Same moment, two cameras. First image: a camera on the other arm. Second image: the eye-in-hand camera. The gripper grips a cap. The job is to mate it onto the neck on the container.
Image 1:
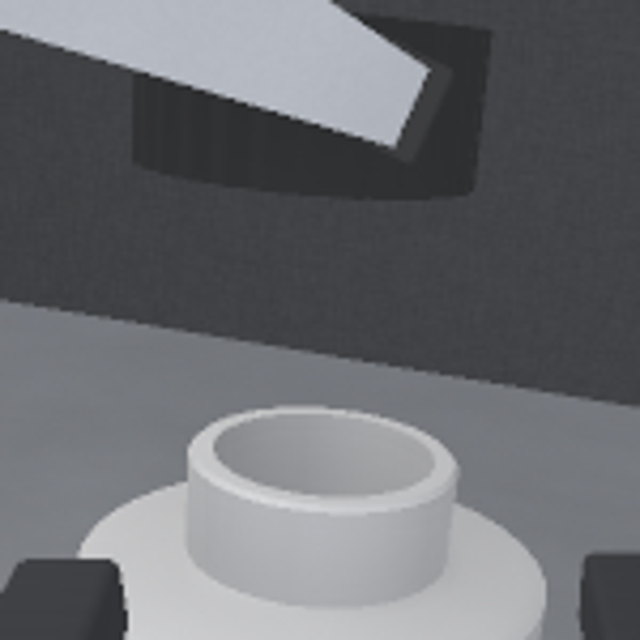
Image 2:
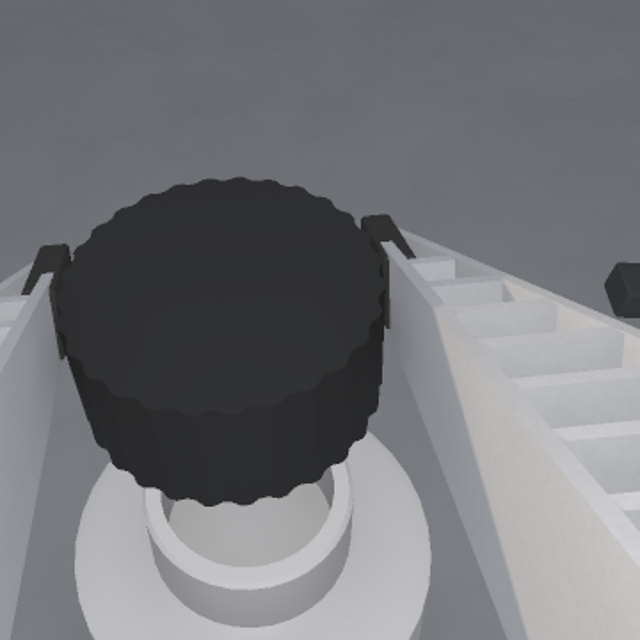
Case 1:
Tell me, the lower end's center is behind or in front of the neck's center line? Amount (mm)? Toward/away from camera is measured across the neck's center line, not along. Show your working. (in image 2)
Image 2: lower end at (231, 372), neck at (246, 483)
Image 1: lower end at (305, 172), neck at (325, 451)
Let g be the gap along the axis, d the offset away from image 2's camera, and s the offset to the right in image 2
s ≈ -1.1 mm
In image 2 it looks 18.0 mm out along the axis: 0.53 g + 0.85 d = 18.0
In image 1 it looks 40.4 mm out along the axis: 0.93 g + 0.02 d - 0.37 s = 40.4
Solving: g = 43.1 mm, d = -5.7 mm
Final answer: in front, 5.7 mm
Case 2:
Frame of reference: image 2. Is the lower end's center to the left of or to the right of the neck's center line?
left
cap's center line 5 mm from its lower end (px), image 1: (307, 137)
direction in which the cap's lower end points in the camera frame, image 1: [-0.10, 0.92, 0.37]
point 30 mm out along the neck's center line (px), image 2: (239, 392)
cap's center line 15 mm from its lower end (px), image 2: (223, 310)
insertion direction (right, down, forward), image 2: [0.06, 0.76, 0.64]
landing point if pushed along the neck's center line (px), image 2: (243, 510)
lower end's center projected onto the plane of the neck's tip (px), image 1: (287, 446)
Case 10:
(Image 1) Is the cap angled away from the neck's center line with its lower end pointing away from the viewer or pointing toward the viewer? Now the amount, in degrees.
toward, 2°
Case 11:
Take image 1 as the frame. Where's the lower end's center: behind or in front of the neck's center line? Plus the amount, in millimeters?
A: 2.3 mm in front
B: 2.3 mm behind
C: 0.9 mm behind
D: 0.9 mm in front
C
